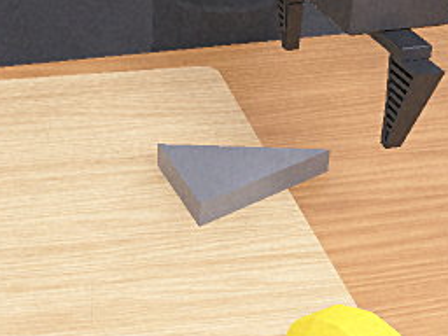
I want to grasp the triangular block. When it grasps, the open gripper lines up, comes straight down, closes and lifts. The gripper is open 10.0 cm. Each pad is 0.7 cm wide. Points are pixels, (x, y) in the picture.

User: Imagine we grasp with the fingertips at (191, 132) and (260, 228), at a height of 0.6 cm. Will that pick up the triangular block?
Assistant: Yes
